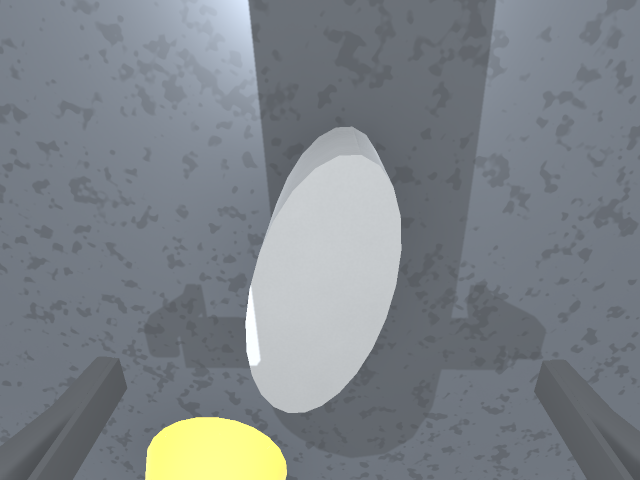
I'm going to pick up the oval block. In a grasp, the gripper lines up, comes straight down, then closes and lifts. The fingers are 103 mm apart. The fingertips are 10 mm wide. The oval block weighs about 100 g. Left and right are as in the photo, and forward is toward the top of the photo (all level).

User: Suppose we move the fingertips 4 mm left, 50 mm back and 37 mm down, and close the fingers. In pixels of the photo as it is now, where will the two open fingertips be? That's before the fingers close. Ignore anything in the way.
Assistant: [182, 403] and [450, 406]

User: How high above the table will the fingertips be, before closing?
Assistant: 24 mm

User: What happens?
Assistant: The fingers miss it, and close on air.

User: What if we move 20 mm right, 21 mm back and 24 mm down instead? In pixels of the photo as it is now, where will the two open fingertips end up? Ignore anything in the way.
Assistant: [232, 368] and [551, 371]

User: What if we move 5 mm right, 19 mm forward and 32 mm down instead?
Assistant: [177, 248] and [519, 248]

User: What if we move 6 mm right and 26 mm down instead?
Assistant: [181, 312] and [517, 314]

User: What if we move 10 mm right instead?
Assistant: [164, 373] and [579, 376]
